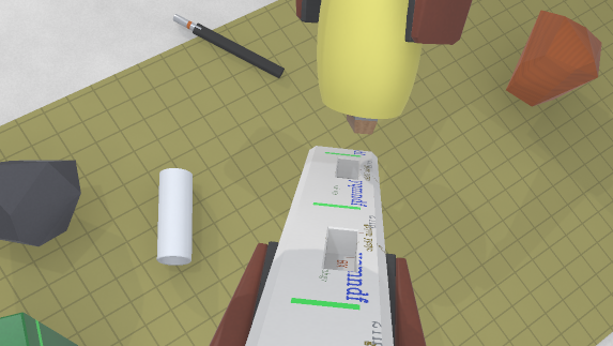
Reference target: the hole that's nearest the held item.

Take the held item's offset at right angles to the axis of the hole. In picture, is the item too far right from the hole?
Yes

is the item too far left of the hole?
no

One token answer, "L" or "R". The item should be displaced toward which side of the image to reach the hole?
L
